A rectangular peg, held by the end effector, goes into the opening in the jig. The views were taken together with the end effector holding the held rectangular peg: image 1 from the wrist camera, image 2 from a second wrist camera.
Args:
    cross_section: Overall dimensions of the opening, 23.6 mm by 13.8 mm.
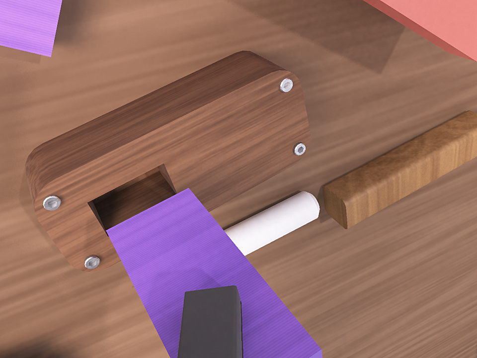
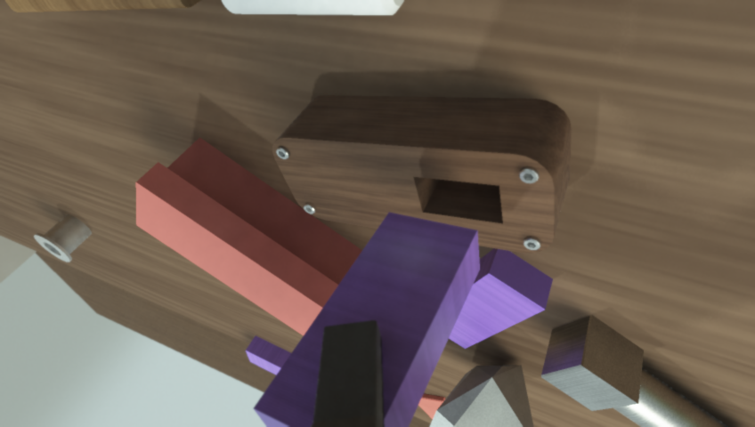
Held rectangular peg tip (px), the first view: x=156, y=226
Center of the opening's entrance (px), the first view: x=135, y=200
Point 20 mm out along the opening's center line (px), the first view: x=157, y=239
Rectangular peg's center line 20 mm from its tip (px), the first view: x=187, y=275
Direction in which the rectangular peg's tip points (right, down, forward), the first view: [-0.49, -0.50, 0.71]
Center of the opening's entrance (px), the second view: x=457, y=200
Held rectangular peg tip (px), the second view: x=434, y=240
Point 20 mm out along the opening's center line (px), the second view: x=432, y=255
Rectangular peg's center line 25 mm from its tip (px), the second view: x=390, y=317
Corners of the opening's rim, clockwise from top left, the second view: x=413, y=176, x=499, y=185, x=503, y=223, x=422, y=212
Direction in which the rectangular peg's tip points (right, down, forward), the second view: [0.46, -0.64, 0.61]
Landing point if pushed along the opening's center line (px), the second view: x=453, y=199
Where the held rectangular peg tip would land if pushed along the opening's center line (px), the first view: x=139, y=198

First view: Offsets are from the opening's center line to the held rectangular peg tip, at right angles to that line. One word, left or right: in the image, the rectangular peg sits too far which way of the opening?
right

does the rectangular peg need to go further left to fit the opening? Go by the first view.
yes

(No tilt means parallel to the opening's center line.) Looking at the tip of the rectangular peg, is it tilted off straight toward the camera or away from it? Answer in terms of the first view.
Toward

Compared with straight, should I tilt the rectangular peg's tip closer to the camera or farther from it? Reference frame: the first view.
Farther from the camera.

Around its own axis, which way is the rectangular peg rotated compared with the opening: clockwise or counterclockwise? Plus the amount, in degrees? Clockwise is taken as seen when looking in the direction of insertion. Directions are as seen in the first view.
Clockwise, 2 deg

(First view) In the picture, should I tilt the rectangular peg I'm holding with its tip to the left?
No

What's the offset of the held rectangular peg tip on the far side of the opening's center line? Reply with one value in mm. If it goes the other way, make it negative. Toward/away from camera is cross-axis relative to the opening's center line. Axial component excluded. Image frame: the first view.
0

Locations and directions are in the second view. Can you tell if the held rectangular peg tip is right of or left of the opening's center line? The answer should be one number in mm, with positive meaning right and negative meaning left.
-1

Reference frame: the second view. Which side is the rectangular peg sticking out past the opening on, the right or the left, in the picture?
left
